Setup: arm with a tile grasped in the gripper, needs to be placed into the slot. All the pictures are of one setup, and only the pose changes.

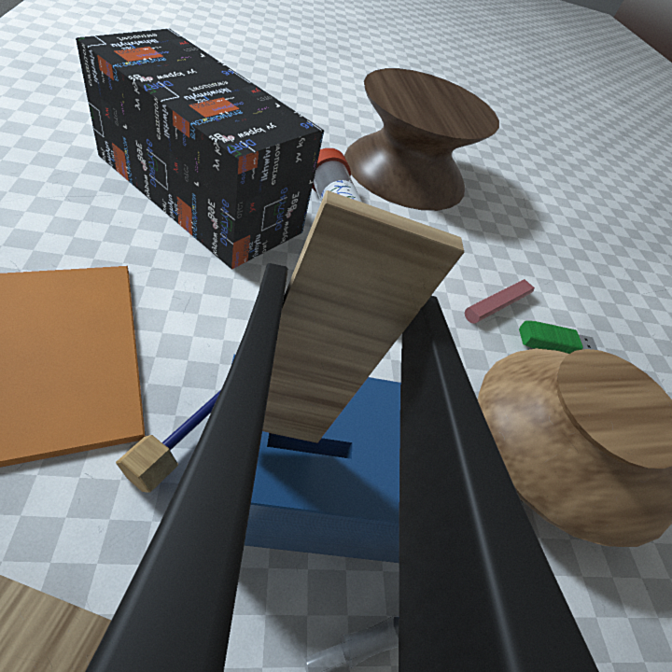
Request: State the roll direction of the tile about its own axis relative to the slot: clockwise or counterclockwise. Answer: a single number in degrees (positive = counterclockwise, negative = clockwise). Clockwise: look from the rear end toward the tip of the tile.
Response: 0
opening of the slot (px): (310, 444)
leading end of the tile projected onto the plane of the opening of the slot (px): (274, 440)
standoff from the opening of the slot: 7.8 mm

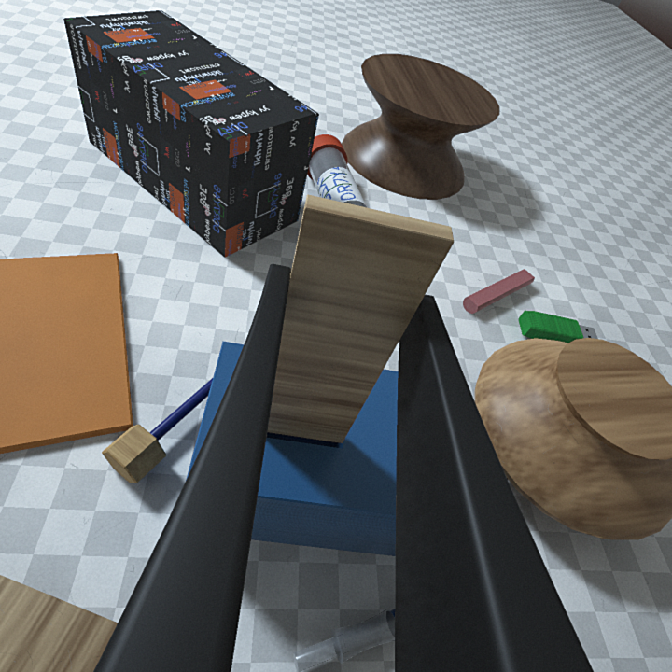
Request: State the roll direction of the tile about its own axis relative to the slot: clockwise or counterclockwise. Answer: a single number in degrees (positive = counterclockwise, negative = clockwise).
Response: 0
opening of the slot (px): (300, 433)
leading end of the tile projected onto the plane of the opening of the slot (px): (300, 433)
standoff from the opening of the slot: 1.7 mm

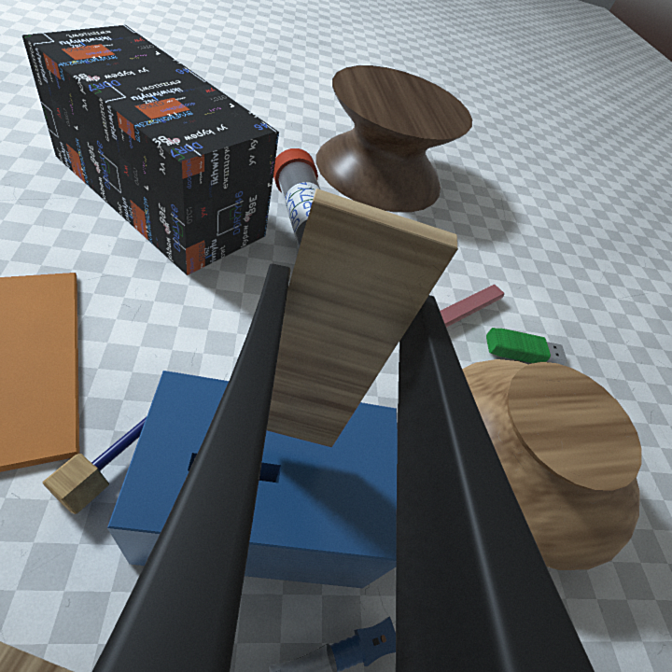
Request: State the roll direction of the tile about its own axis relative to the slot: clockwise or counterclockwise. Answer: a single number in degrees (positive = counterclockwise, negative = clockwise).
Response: -5
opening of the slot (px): (235, 467)
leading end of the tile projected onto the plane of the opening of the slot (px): (287, 445)
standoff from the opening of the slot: 10.5 mm

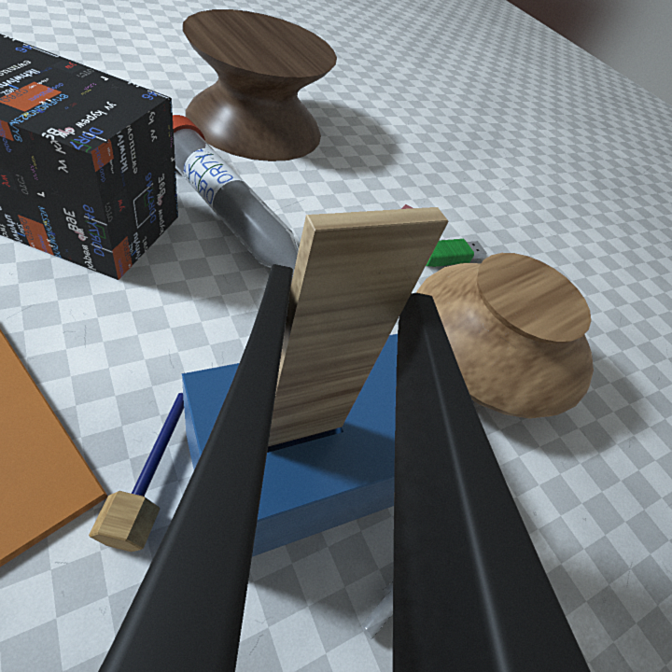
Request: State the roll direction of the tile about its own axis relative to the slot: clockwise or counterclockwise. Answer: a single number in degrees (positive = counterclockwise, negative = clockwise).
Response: 0
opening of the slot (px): (300, 434)
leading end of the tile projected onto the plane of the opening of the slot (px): (300, 434)
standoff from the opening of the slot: 2.1 mm

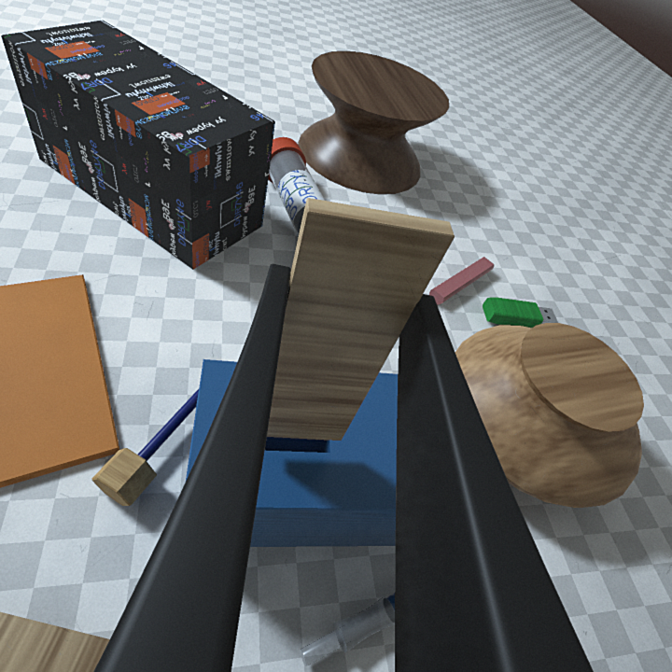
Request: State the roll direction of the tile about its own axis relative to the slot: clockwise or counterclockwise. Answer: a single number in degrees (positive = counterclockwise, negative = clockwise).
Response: -1
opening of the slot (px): (288, 442)
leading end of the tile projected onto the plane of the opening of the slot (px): (294, 446)
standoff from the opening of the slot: 9.7 mm

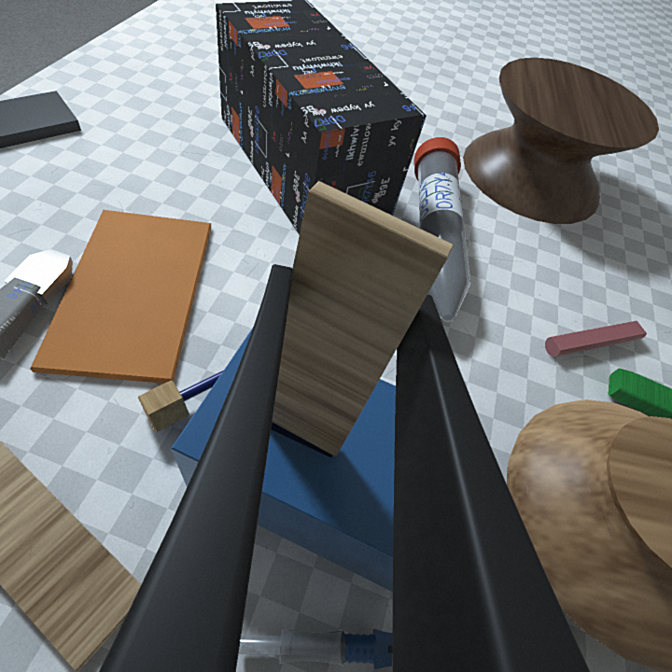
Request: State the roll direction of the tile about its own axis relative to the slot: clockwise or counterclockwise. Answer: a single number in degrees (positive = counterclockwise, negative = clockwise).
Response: -3
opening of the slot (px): (295, 431)
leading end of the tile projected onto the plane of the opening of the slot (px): (301, 433)
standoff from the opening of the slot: 1.8 mm
